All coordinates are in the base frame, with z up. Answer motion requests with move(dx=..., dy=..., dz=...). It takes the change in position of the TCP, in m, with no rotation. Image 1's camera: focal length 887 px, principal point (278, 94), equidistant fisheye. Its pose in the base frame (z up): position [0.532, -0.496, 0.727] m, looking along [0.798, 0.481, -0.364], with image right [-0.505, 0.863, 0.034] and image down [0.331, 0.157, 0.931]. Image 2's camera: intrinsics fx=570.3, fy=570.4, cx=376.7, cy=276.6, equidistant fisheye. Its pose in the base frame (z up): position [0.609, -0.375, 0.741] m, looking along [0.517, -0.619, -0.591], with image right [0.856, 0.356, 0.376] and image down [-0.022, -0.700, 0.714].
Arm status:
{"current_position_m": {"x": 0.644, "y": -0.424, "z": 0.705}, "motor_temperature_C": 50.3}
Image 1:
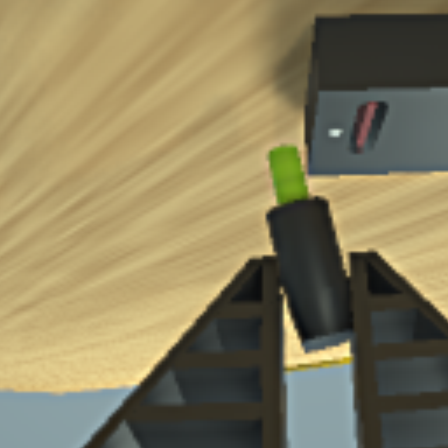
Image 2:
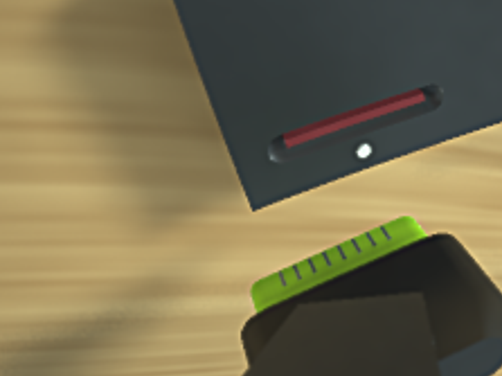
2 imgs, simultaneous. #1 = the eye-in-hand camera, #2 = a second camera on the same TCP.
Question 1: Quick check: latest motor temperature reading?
50.3 C
